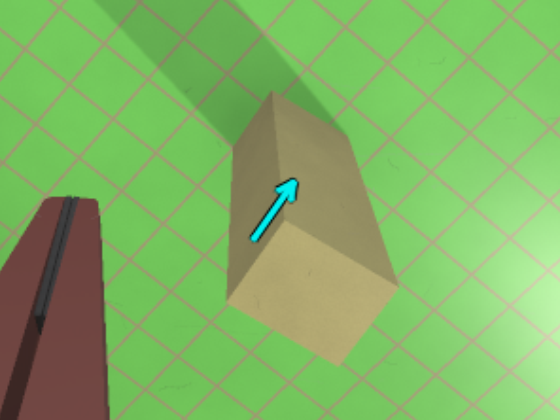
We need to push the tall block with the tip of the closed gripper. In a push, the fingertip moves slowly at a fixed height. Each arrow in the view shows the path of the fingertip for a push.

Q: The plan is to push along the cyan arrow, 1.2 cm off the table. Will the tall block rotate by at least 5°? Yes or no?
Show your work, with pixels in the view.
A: The push goes from (254, 238) to (293, 182).
In the view, it goes mostly up.
The center of mass is at (298, 202). Projected to the push's height, it's at (291, 153).
The push's line passes right of the center of mass.
Pushing up, right of the center of mass, turns it counterclockwise.
Answer: Yes
